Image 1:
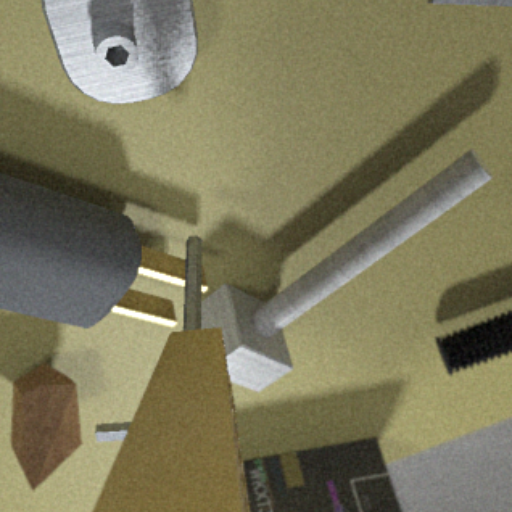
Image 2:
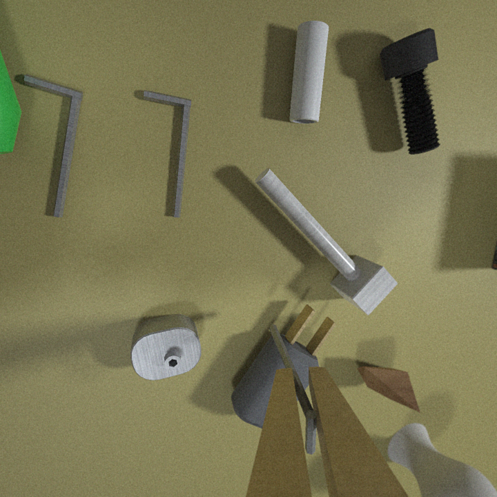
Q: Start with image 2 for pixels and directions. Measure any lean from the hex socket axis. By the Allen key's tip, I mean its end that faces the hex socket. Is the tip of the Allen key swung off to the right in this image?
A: Yes.
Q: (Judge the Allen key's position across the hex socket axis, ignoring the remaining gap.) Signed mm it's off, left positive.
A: -40 mm
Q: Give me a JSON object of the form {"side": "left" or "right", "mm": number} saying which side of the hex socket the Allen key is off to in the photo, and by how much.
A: {"side": "right", "mm": 40}
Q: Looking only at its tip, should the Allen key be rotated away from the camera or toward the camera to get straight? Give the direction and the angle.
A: Away from the camera, 9°
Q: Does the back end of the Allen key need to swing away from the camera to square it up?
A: No
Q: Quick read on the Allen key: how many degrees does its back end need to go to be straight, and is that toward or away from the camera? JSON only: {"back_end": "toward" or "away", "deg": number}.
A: {"back_end": "toward", "deg": 9}
